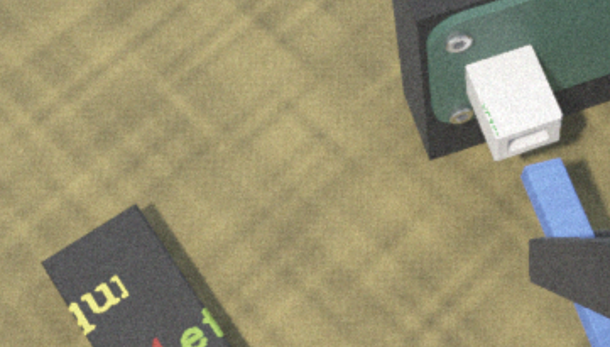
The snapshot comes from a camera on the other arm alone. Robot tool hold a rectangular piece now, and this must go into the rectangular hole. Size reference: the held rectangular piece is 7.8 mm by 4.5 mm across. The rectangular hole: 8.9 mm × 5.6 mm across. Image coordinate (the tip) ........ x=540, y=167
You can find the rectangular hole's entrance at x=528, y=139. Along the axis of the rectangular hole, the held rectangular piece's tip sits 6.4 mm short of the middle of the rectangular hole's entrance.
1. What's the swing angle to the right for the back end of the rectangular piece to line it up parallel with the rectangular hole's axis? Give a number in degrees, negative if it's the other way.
0
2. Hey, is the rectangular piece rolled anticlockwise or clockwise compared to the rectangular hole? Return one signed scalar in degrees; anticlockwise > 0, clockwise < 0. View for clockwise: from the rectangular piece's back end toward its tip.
-12
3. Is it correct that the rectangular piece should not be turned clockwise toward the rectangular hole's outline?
Yes
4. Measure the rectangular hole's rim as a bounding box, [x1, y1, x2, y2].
[507, 126, 550, 152]
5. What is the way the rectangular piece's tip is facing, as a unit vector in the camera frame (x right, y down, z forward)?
[-0.36, -0.82, 0.45]
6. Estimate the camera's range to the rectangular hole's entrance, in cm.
25.8 cm
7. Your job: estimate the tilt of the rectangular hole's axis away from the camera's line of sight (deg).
66
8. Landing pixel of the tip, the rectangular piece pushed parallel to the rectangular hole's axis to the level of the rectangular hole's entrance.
x=528, y=140
